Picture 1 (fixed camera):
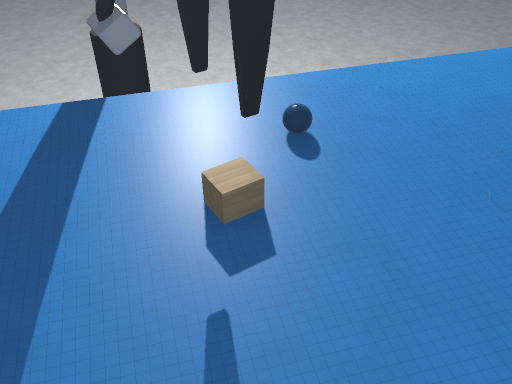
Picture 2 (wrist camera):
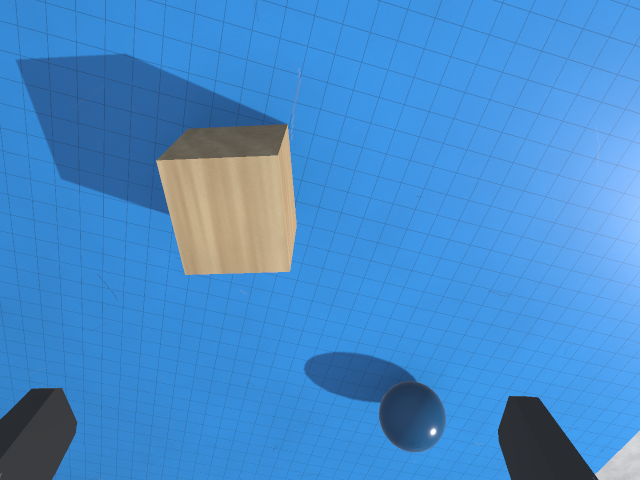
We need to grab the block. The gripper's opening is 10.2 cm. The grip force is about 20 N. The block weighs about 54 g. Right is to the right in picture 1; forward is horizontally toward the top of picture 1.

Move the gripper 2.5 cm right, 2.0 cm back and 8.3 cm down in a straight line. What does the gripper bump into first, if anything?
Nothing
